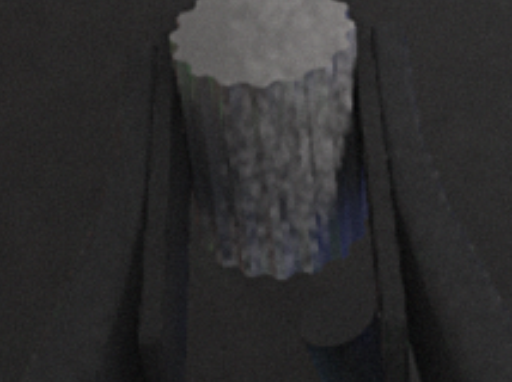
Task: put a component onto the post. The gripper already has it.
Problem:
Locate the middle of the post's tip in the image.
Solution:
[336, 318]

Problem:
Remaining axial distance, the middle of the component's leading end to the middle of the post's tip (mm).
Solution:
12.4 mm

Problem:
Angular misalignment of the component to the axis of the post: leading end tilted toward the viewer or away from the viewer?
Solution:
Away

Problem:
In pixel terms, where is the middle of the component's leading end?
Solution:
[282, 218]

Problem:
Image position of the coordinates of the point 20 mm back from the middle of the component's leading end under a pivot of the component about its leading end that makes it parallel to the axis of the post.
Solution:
[214, 56]

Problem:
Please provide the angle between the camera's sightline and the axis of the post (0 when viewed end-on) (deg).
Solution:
52 deg

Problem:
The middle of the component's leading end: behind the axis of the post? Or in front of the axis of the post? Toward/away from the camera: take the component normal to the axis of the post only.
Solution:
Behind

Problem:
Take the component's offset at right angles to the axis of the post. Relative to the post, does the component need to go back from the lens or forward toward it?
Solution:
Forward toward the lens, 2.2 mm.

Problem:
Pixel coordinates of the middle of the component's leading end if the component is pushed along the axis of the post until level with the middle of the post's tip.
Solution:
[321, 310]

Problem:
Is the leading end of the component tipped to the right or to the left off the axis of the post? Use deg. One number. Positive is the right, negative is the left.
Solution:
-12

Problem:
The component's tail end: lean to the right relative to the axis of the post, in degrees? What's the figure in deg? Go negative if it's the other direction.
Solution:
12

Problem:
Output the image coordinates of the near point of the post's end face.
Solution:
[346, 341]

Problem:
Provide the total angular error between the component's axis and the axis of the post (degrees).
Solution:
15 deg
